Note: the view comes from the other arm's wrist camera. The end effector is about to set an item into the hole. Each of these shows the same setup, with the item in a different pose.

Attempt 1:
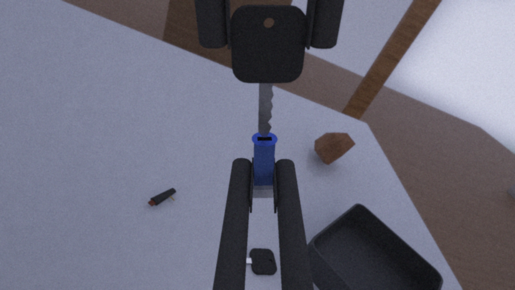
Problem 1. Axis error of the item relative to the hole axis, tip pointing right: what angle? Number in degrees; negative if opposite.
0
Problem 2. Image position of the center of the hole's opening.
[264, 138]
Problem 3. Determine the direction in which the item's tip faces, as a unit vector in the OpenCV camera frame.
[-0.01, 0.80, 0.60]

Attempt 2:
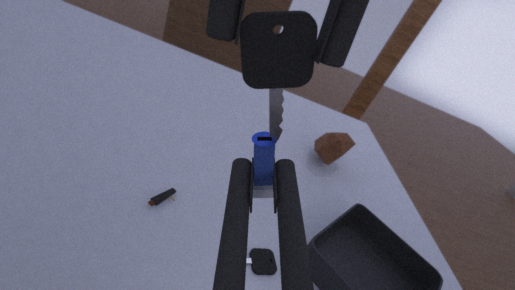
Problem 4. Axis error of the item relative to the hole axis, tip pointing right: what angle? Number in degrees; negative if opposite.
2
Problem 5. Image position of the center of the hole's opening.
[264, 138]
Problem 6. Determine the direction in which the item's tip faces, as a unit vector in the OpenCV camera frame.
[0.03, 0.78, 0.63]

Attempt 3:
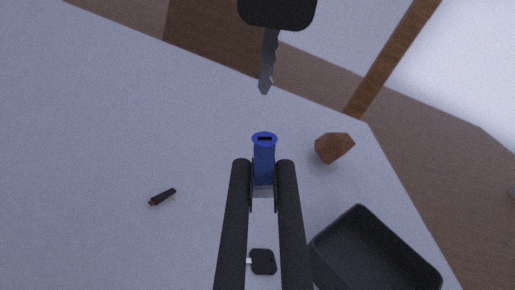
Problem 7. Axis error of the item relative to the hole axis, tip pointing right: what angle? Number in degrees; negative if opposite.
-6
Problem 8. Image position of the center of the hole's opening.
[264, 138]
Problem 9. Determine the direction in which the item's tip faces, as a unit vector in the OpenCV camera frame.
[-0.12, 0.80, 0.59]

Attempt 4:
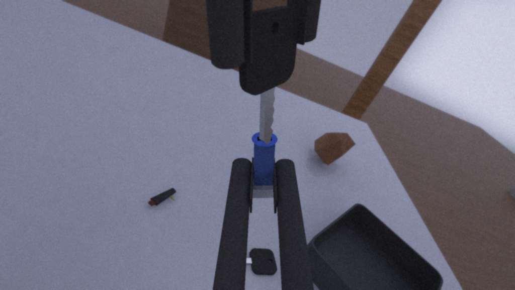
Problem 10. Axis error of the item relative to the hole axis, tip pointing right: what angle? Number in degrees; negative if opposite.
0
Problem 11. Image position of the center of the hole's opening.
[264, 138]
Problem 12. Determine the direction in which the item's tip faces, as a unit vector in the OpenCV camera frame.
[-0.01, 0.80, 0.60]

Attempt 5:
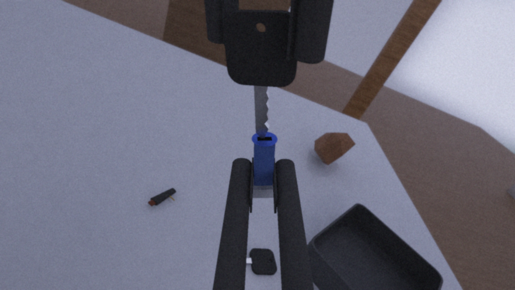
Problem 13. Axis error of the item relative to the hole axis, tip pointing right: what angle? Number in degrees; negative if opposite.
2
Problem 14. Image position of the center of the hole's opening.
[264, 138]
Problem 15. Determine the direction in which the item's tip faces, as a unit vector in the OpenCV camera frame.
[0.03, 0.78, 0.62]

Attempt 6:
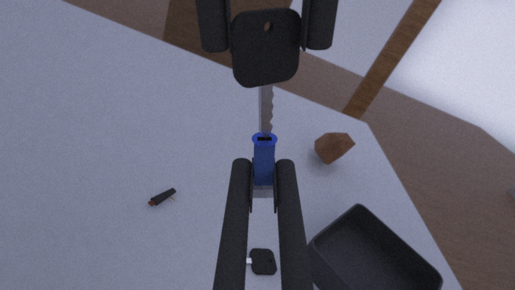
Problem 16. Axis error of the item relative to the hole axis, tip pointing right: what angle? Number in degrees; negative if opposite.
2
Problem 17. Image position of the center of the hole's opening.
[264, 138]
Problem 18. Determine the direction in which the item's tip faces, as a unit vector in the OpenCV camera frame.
[0.01, 0.80, 0.60]

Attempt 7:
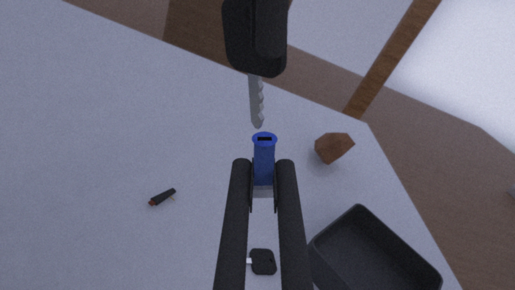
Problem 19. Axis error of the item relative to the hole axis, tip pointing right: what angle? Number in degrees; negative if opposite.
3
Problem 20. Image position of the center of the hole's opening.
[264, 138]
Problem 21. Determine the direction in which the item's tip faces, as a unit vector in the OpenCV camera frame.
[0.05, 0.80, 0.60]

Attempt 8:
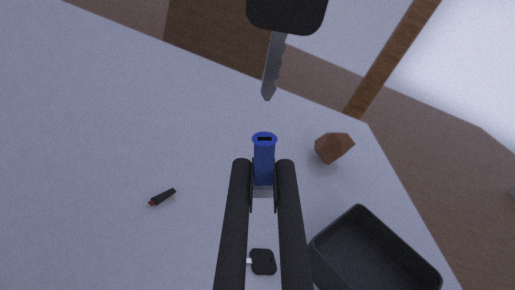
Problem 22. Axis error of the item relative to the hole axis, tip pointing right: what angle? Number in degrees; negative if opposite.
-9
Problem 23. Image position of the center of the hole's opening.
[264, 138]
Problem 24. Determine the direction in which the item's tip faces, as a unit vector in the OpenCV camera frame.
[-0.17, 0.84, 0.52]
